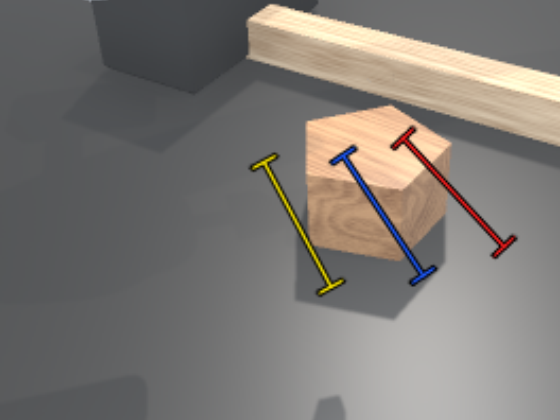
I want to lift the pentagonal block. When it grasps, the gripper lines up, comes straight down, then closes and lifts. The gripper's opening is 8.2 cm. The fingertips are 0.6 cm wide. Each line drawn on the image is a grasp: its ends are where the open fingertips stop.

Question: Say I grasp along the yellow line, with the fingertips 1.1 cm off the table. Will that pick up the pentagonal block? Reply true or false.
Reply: false
